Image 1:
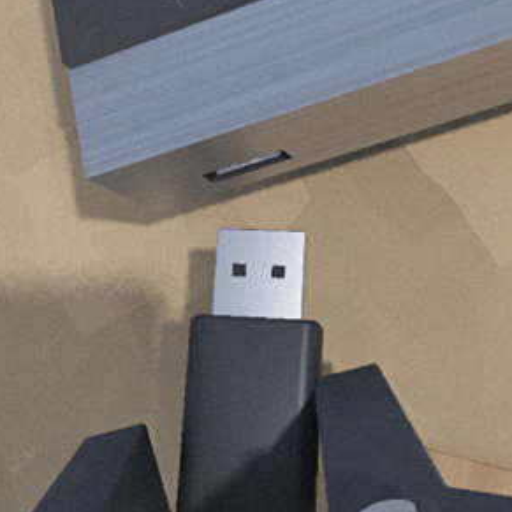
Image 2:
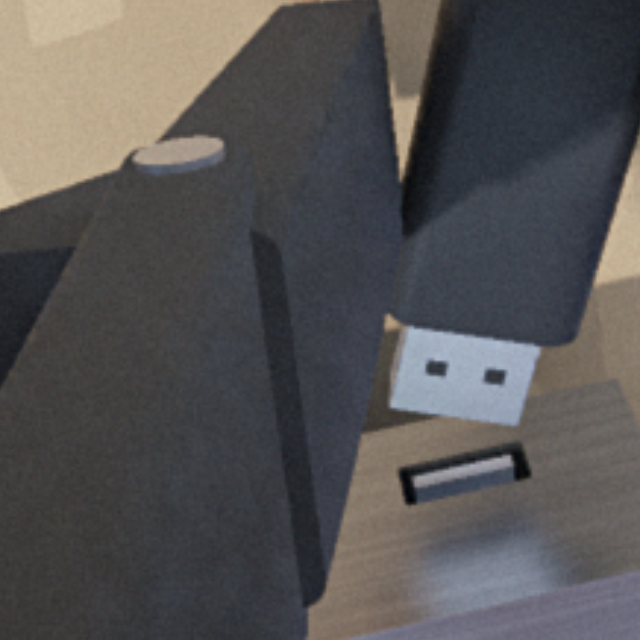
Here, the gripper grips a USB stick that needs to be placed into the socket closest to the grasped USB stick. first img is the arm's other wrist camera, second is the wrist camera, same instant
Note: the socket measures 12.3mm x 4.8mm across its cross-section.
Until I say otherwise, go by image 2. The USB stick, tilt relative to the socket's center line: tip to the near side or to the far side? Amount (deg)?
1° to the near side

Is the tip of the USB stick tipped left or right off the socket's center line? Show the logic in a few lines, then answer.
Tip at (453, 401)
30 mm back along its center line: (521, 137)
If it were straight, that would be at (421, 141)
The difference has a component of 100.1 px right
At about 12.15 px/mm, that's 100.1 / 12.15 = 8.2 mm
Its back end leans asin(8.2 / 30) = 16° that way, so its tip points left
Answer: Left

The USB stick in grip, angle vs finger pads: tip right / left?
Left

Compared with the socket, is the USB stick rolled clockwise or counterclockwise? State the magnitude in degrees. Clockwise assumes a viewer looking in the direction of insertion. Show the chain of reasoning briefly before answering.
Across its tip, its midline runs from (389, 391) to (517, 410)
Matched to the socket, that would run from (390, 402) to (515, 400)
So it's rolled about 12° clockwise
Answer: 12° clockwise
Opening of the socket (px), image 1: (247, 166)
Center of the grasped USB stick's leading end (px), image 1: (263, 232)
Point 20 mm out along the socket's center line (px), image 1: (278, 305)
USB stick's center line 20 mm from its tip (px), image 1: (254, 381)
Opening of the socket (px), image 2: (464, 472)
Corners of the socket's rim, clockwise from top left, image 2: (396, 468), (520, 440), (533, 477), (405, 506)
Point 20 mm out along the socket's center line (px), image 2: (445, 318)
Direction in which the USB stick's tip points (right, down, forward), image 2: [-0.18, 0.85, 0.50]
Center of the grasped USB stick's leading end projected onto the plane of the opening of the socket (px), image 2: (462, 473)
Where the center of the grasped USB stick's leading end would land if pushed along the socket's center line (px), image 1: (248, 166)

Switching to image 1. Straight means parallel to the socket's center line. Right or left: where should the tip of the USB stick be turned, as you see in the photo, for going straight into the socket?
left
